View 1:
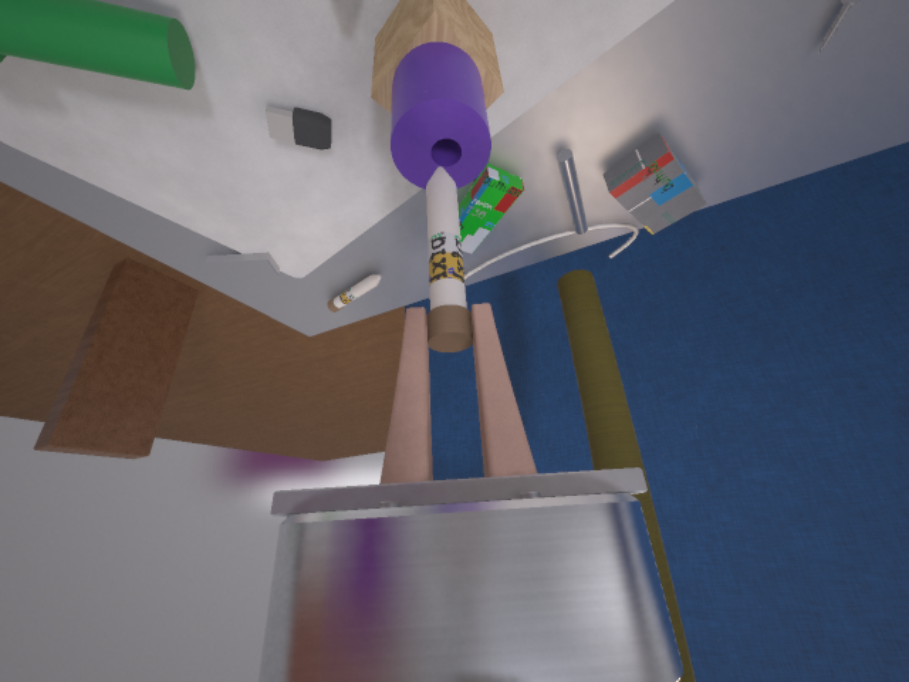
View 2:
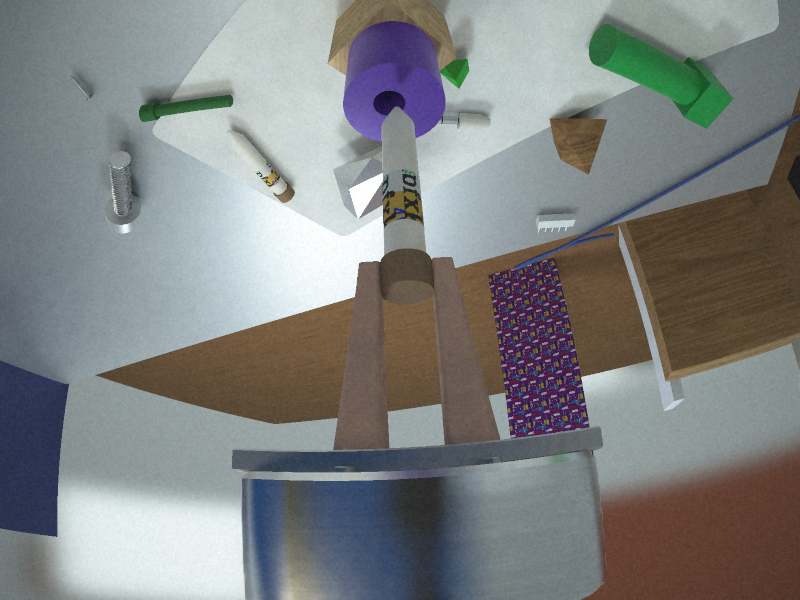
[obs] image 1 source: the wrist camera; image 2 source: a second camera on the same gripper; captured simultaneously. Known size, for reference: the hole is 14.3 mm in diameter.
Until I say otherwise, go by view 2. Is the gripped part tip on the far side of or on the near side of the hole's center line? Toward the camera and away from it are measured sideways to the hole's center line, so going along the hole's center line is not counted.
near side
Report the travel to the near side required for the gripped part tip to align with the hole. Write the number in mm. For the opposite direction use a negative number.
-2.3
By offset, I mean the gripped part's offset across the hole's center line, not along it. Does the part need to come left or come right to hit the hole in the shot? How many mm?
Left, 3.2 mm
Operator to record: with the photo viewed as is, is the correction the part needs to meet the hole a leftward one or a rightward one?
Leftward
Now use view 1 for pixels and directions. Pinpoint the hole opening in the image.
[446, 153]
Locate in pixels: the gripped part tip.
[440, 169]
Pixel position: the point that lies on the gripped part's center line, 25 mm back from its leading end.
[442, 210]
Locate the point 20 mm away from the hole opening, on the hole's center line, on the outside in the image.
[448, 183]
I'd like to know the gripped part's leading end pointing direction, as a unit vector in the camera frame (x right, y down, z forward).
[-0.06, -0.90, 0.44]
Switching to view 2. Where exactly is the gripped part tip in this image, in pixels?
[396, 109]
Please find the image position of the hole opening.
[389, 103]
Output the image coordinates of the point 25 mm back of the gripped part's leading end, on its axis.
[399, 147]
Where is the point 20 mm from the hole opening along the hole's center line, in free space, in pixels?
[390, 131]
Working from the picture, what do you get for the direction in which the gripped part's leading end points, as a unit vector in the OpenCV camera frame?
[-0.06, -0.90, 0.44]
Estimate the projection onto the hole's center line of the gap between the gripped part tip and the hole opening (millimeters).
8.0
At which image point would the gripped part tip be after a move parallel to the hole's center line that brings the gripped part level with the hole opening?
[396, 99]
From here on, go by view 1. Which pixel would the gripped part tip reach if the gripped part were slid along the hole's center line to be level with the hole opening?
[439, 157]
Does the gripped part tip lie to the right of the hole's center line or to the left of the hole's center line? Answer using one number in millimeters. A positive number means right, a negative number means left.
-3.3
